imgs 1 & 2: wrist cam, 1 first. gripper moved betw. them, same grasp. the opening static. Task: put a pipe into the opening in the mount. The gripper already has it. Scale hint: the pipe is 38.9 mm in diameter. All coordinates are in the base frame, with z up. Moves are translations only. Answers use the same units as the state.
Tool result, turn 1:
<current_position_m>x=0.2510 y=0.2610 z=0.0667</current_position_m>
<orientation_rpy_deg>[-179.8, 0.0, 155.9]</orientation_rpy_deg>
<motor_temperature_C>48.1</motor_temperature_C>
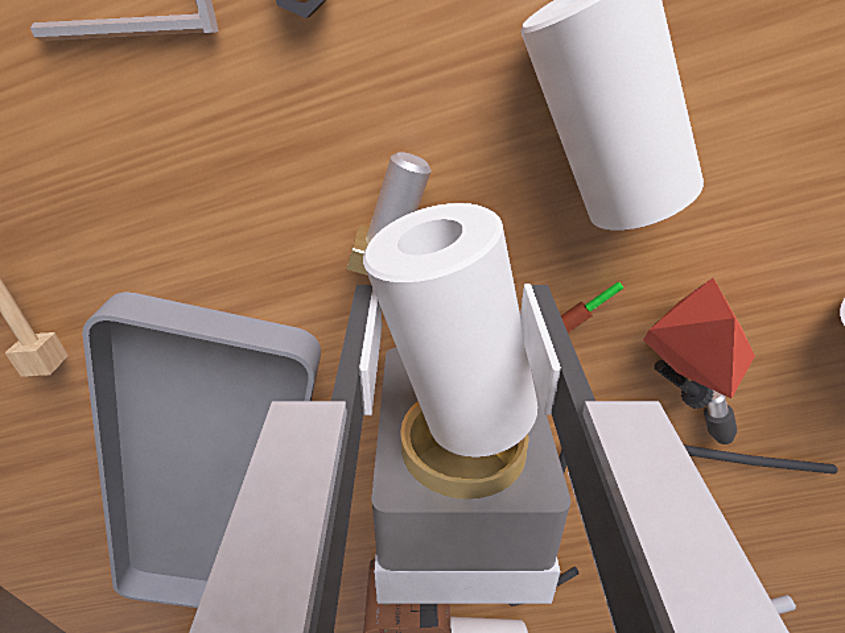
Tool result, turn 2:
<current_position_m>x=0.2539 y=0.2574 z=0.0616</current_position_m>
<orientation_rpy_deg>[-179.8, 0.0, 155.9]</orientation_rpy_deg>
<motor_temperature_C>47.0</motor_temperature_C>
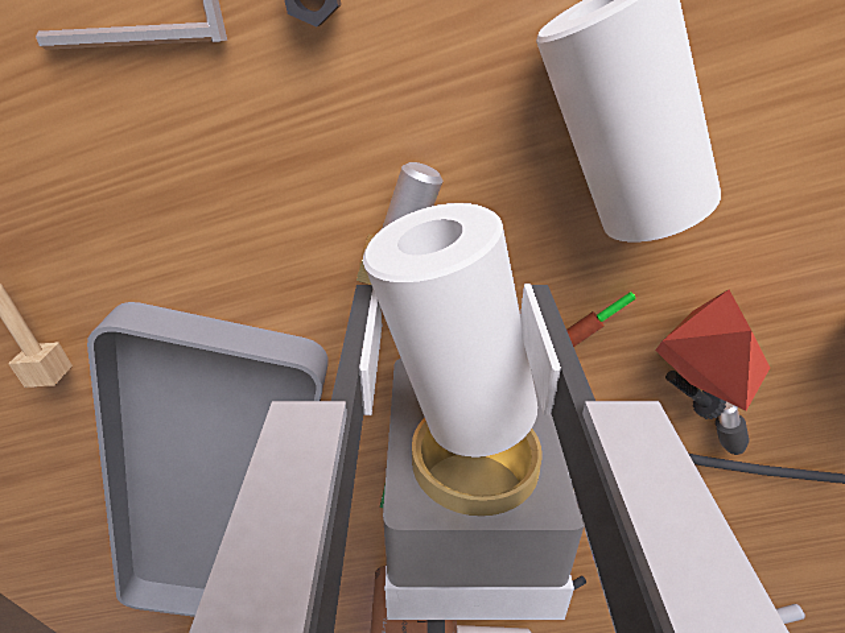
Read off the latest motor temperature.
47.0 C
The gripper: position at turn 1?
x=0.2510 y=0.2610 z=0.0667
